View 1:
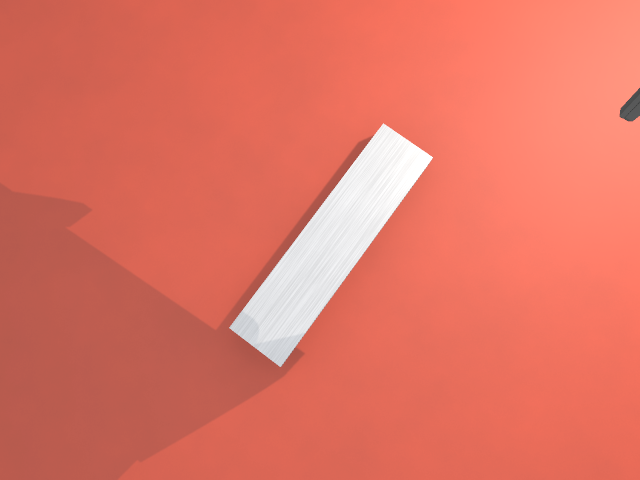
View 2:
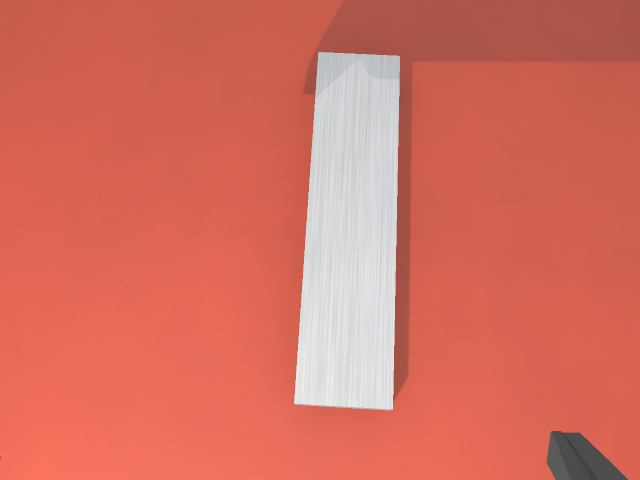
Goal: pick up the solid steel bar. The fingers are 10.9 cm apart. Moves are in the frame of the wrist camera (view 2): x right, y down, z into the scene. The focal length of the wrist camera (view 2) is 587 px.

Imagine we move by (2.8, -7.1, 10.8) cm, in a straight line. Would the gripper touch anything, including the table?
No
